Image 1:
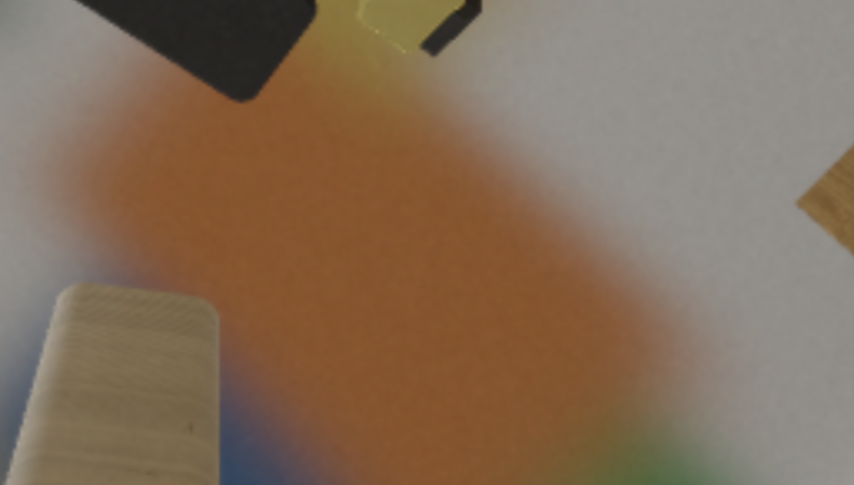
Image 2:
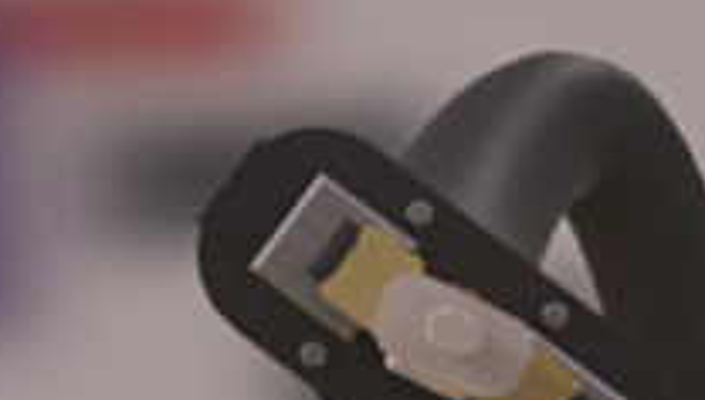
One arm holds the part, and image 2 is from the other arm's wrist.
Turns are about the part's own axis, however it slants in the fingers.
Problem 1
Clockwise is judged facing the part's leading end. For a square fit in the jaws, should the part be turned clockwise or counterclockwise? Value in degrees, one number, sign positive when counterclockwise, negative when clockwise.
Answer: -11

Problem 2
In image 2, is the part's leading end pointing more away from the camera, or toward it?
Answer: Toward

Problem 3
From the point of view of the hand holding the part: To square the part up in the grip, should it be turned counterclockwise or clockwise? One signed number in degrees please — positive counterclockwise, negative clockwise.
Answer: 11

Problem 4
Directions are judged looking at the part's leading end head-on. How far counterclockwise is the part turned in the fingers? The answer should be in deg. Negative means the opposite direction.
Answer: 11
